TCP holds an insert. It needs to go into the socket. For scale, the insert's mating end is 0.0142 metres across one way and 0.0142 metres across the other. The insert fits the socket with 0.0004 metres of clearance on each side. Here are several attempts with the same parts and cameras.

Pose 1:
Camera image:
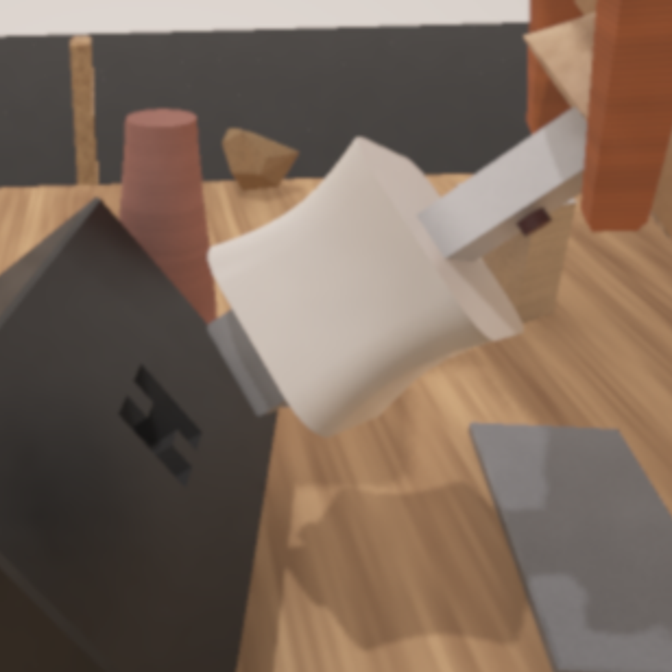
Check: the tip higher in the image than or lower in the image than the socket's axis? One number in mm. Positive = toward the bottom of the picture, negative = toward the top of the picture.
0.0
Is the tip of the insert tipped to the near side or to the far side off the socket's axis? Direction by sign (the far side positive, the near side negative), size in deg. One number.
0.6
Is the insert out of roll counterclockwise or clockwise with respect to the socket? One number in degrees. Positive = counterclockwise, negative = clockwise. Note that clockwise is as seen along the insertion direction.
-29.1
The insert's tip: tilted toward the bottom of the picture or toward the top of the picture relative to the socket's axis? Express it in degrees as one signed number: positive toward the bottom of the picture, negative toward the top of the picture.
1.3
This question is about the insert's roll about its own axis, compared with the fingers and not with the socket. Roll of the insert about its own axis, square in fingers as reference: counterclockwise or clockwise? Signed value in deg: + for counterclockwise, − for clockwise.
-29.1
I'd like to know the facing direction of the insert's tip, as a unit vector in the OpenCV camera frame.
[-0.72, 0.52, 0.45]

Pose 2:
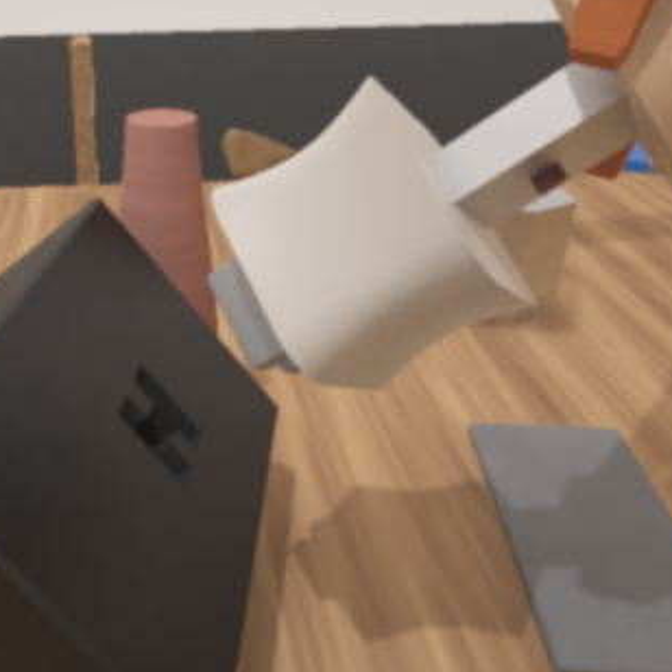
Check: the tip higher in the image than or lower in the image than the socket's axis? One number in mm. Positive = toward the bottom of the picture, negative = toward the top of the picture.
-4.8
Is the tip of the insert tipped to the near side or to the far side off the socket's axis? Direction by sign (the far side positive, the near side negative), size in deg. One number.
-0.7
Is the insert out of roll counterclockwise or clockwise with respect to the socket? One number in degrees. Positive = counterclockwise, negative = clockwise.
-36.6
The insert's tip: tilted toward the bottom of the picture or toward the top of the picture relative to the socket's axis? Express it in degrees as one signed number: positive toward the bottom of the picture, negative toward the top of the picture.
-0.6
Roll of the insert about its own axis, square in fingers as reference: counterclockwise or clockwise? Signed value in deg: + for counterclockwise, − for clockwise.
-0.6
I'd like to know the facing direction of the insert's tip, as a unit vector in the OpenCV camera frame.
[-0.75, 0.50, 0.44]

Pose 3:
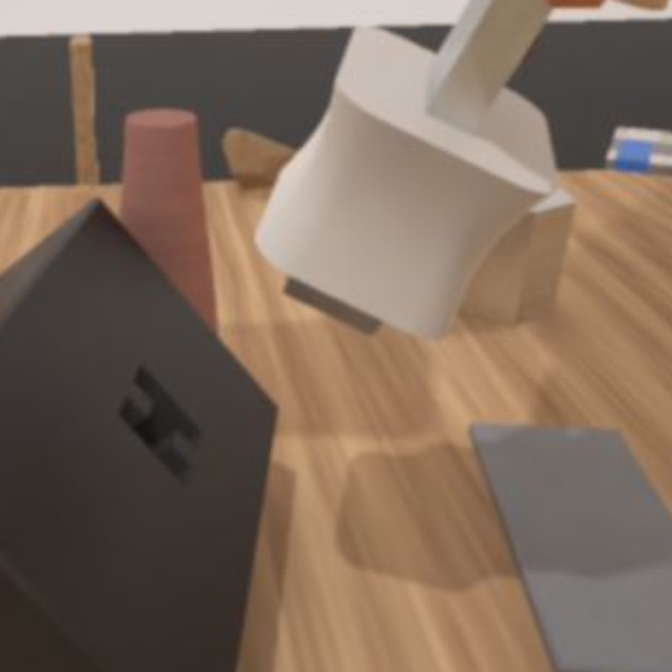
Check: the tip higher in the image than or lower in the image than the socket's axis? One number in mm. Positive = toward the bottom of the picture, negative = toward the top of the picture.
-3.2
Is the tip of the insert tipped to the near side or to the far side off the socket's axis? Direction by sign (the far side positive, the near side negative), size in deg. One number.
16.8
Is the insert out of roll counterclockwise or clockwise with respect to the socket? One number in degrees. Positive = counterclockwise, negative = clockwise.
0.0
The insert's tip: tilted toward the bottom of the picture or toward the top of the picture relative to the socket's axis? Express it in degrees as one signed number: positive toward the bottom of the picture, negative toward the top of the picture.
22.4
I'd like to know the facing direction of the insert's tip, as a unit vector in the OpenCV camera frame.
[-0.34, 0.72, 0.61]

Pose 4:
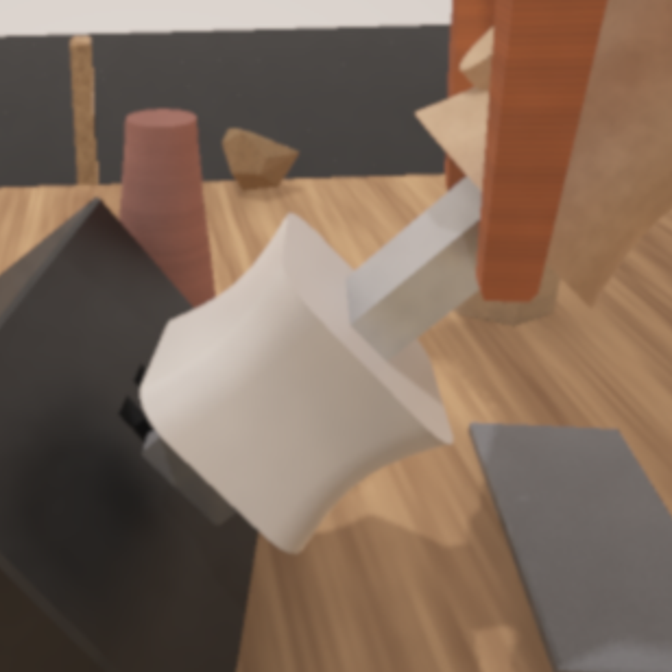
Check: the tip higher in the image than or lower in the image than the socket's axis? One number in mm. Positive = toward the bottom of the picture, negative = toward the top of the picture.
6.6
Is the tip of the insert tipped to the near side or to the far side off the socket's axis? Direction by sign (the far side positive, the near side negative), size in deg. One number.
-3.0
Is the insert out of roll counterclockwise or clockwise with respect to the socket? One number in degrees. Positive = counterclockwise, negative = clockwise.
-2.5
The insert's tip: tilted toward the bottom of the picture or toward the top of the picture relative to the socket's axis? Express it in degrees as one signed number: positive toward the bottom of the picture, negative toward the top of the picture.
7.7
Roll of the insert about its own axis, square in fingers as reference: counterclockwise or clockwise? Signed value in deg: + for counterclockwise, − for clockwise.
0.1
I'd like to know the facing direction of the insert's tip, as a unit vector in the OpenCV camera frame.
[-0.68, 0.62, 0.38]
